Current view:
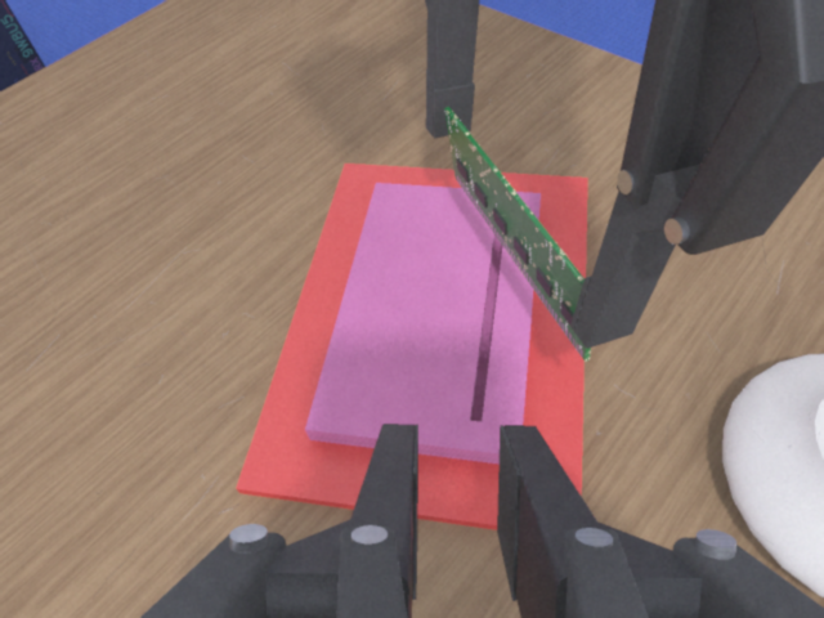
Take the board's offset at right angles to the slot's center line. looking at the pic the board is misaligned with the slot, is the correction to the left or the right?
to the left
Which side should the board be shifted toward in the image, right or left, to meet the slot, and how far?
Left, 7.1 mm
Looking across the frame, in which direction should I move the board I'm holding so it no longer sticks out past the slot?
To the left.
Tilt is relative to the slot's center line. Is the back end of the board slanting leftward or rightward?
It slants leftward.
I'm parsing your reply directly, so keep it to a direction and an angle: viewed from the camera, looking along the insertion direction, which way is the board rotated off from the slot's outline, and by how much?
counterclockwise 31.8°
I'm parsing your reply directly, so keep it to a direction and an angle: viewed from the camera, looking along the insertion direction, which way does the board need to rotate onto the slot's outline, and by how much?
clockwise 31.8°
